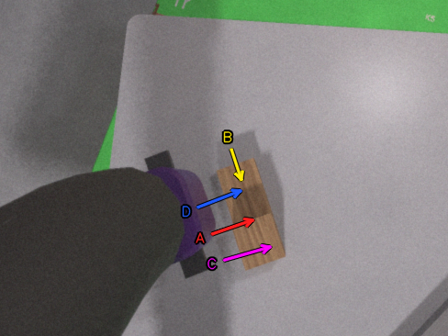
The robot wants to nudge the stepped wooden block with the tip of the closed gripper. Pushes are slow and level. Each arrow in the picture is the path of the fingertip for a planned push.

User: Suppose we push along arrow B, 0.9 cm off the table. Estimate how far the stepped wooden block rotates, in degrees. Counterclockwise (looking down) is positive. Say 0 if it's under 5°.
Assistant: 0

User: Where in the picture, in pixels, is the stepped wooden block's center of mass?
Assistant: (253, 219)

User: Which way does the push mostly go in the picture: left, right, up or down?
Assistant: down
